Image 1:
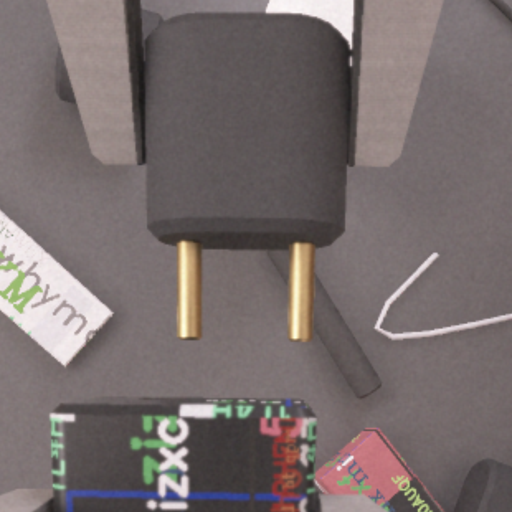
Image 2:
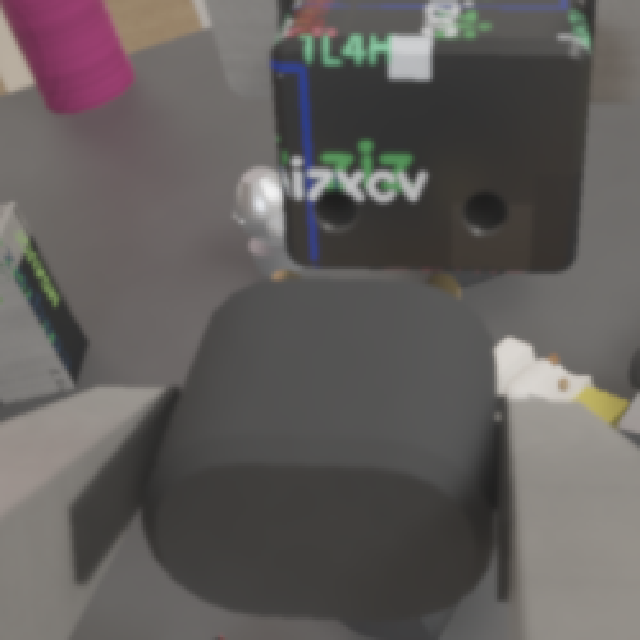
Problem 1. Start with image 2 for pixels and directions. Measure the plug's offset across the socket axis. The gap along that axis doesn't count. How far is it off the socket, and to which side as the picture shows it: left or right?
4.1 mm to the left
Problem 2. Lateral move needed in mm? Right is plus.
4.1 mm
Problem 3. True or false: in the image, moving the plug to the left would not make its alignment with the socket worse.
False
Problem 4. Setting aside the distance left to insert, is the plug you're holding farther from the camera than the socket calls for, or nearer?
Farther
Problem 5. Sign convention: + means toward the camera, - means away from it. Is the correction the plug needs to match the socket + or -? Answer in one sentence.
The correction is +.
